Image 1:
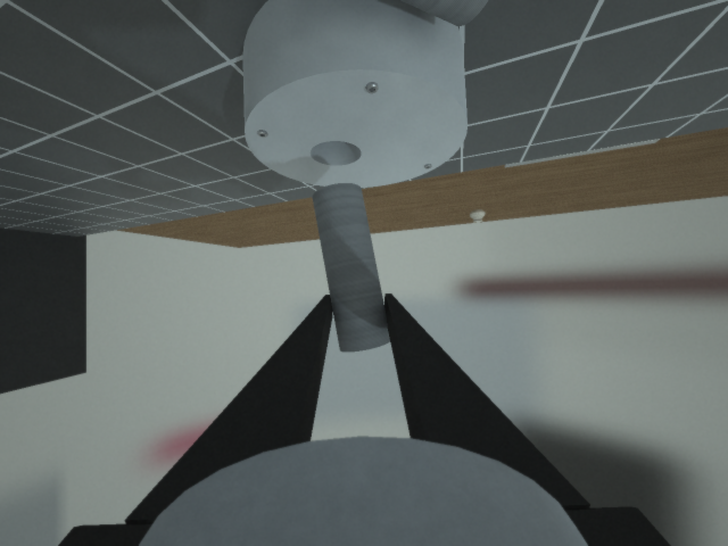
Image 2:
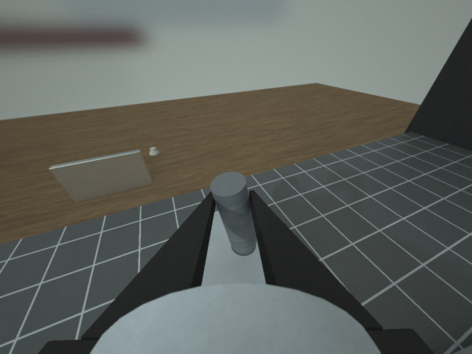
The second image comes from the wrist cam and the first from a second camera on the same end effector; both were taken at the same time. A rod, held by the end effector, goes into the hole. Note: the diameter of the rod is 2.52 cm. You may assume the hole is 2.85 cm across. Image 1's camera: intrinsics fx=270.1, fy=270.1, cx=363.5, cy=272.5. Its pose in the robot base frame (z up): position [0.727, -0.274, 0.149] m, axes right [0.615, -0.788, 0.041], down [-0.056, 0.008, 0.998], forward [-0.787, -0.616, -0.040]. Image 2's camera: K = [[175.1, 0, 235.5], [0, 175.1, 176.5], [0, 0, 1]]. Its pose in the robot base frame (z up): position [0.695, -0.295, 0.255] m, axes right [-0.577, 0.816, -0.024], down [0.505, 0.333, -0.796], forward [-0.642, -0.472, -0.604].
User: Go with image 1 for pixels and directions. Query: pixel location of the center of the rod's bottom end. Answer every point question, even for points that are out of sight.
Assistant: [337, 194]
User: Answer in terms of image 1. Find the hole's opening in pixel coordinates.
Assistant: [336, 154]
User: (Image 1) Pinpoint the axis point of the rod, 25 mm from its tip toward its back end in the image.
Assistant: [346, 242]
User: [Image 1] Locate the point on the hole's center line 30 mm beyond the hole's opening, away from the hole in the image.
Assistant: [338, 207]
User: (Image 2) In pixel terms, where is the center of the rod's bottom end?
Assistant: [243, 241]
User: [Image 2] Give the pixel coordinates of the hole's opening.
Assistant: [243, 243]
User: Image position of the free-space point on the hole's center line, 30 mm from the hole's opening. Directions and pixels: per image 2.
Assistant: [243, 227]
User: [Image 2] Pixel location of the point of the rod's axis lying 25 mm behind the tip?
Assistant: [239, 226]
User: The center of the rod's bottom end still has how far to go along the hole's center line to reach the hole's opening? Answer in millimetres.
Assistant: 27.2 mm
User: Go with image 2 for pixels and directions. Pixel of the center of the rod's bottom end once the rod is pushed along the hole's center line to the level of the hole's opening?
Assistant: [243, 255]
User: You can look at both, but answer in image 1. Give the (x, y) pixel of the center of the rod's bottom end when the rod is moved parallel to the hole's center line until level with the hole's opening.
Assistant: [335, 141]
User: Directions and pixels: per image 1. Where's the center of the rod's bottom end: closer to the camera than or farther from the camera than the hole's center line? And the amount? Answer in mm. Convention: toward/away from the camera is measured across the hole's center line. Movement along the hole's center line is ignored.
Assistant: 14.0 mm closer
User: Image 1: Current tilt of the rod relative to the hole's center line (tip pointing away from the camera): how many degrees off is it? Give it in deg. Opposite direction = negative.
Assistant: 3
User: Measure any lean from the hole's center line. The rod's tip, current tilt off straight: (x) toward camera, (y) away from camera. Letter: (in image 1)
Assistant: y
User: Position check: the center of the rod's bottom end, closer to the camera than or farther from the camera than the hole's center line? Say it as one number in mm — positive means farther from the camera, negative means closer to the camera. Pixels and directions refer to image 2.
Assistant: -14.0
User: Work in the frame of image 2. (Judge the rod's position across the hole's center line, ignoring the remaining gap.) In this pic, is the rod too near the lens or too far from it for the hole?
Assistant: Too near
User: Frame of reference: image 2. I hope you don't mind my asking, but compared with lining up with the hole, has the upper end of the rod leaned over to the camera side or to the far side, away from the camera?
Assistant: Camera side
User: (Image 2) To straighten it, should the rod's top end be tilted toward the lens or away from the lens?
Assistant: Away from the lens, 3 degrees.
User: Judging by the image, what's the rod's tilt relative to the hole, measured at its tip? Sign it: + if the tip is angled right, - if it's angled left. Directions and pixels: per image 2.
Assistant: 8°
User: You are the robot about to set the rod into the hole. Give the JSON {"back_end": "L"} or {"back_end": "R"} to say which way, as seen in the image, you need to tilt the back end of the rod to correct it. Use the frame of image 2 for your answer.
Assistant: {"back_end": "R"}
